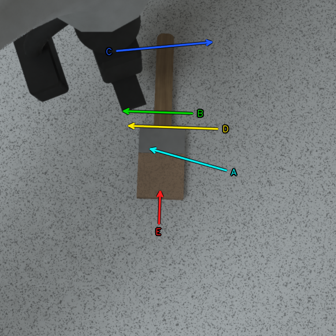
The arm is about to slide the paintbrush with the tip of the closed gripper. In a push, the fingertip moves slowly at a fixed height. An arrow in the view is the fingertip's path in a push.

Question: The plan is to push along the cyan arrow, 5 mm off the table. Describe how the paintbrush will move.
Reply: It slides, and turns clockwise by about 20° (seen from above).
